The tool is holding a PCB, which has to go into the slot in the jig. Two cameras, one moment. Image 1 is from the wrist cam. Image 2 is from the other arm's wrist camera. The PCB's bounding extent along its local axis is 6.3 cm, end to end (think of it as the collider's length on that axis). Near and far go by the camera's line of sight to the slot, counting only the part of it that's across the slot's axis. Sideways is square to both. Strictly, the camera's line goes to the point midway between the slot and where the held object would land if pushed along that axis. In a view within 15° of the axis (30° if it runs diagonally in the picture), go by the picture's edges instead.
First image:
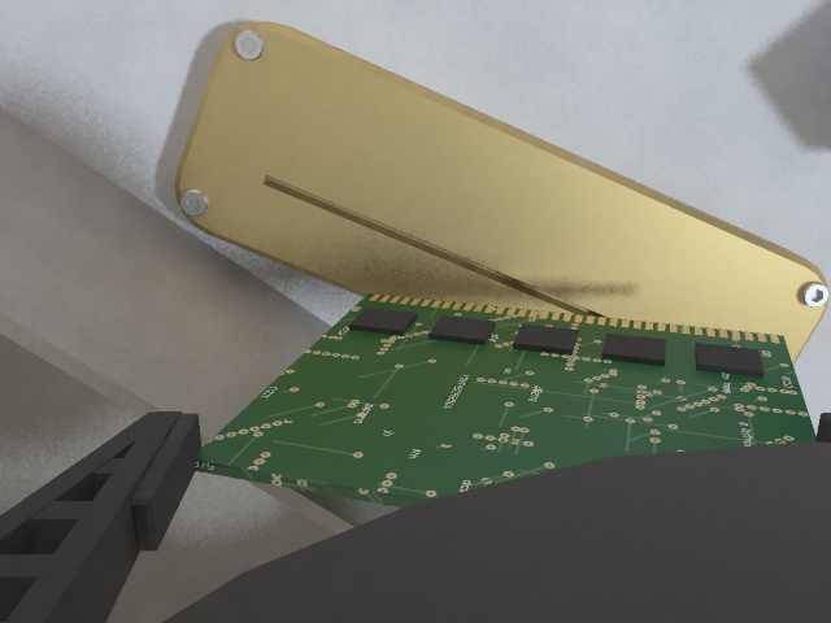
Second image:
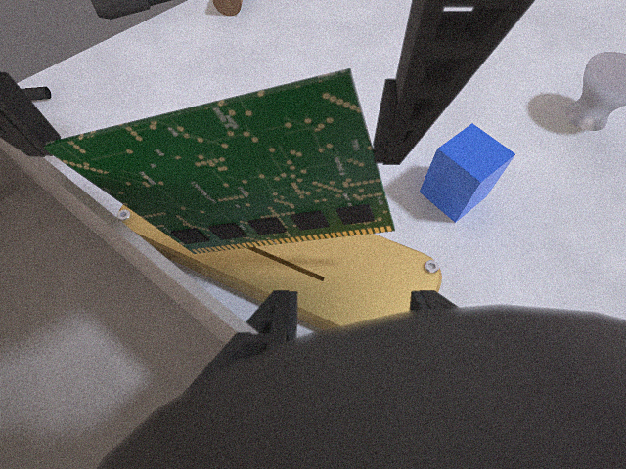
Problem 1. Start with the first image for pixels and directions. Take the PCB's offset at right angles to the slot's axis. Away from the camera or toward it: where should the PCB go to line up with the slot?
Toward it
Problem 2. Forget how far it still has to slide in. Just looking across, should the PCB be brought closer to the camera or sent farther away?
closer
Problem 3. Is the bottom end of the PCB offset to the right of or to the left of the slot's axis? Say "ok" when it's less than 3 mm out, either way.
Right
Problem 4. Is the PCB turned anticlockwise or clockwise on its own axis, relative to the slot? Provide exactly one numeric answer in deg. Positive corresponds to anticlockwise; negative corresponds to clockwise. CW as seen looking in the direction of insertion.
+23
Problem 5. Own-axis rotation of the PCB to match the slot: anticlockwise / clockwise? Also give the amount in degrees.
23 degrees clockwise
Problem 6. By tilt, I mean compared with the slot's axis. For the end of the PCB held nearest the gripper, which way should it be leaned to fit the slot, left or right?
right
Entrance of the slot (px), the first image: (443, 253)
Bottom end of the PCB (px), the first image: (561, 316)
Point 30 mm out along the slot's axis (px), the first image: (452, 300)
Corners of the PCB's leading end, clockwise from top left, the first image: (376, 293), (773, 334), (771, 342), (376, 301)
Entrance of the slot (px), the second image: (237, 242)
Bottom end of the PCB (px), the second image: (286, 241)
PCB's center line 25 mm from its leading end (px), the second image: (255, 205)
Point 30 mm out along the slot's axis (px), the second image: (222, 198)
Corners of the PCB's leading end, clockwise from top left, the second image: (198, 249), (390, 227), (390, 231), (197, 253)
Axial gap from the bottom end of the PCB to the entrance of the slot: 16 mm
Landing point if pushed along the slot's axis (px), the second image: (289, 261)
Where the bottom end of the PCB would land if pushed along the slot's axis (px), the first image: (546, 290)
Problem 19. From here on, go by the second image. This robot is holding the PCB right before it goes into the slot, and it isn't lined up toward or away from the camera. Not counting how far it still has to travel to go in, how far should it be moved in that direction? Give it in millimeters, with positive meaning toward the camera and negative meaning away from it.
-13 mm
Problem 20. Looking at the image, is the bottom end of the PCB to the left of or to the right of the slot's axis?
Right
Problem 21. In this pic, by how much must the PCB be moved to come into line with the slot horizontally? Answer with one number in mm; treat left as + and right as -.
+17 mm
